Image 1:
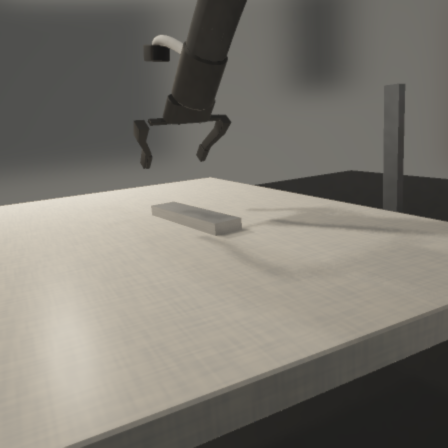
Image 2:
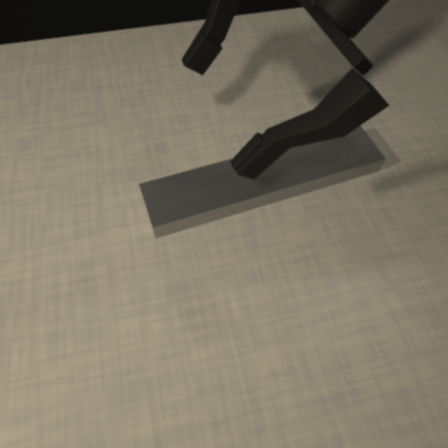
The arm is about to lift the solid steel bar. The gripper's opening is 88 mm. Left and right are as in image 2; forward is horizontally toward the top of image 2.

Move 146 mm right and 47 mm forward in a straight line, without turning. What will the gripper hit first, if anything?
Nothing
